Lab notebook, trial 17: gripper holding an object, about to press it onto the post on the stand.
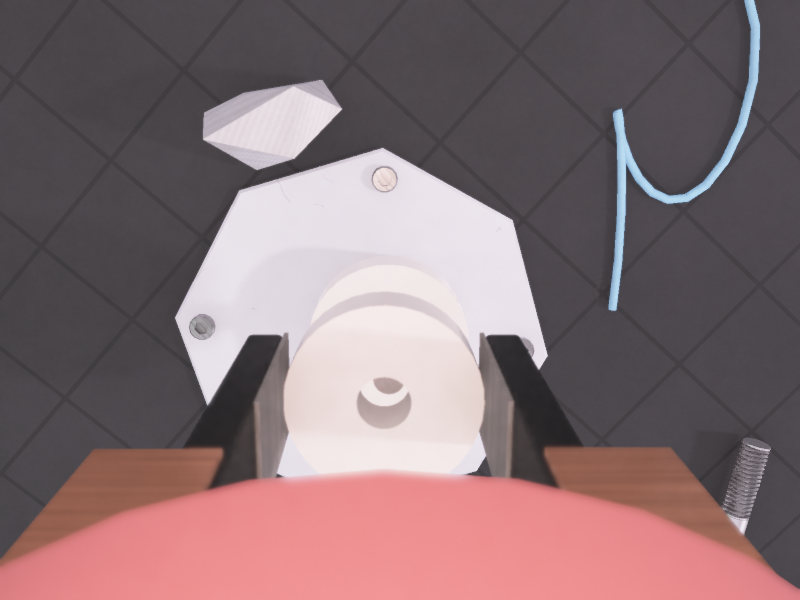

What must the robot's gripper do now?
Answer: It's lined up and straight, so push it straight on.
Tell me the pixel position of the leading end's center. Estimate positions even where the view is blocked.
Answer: (384, 382)
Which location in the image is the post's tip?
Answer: (389, 379)
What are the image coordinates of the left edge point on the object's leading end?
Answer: (291, 382)
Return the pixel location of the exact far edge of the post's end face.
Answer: (389, 394)
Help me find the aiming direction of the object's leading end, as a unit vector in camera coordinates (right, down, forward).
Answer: [-0.01, -0.23, 0.97]
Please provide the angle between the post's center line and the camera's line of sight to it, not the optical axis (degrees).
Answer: 19°
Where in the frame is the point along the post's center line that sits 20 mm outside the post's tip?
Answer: (389, 412)
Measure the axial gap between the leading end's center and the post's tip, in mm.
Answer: 1.6 mm
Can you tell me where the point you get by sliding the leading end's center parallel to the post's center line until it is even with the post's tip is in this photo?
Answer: (384, 379)
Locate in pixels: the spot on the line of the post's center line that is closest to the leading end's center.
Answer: (389, 381)
